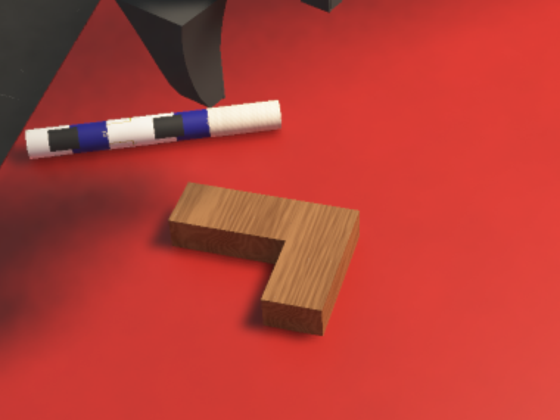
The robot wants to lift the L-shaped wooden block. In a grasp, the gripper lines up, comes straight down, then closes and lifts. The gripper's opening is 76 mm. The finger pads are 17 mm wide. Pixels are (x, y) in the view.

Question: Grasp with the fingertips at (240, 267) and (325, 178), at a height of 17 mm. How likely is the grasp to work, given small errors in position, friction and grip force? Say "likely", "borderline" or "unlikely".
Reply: borderline
